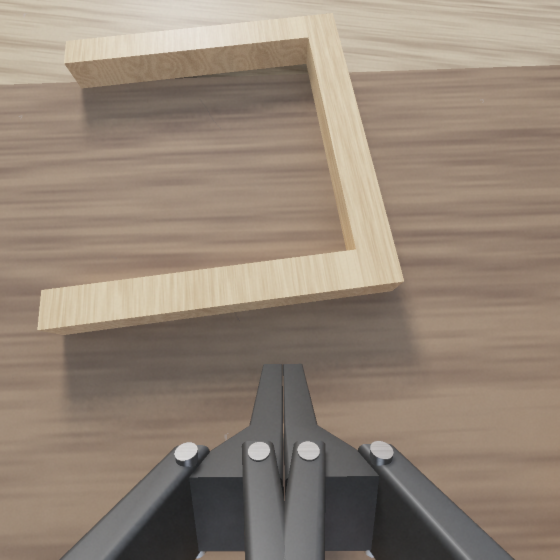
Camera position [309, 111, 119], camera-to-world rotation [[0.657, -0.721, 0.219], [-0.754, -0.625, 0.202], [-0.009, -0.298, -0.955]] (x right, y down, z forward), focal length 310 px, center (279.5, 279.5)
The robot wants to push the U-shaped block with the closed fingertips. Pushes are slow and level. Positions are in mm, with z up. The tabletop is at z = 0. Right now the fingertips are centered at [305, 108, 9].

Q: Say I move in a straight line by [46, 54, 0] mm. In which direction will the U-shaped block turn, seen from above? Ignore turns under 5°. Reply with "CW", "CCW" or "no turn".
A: no turn
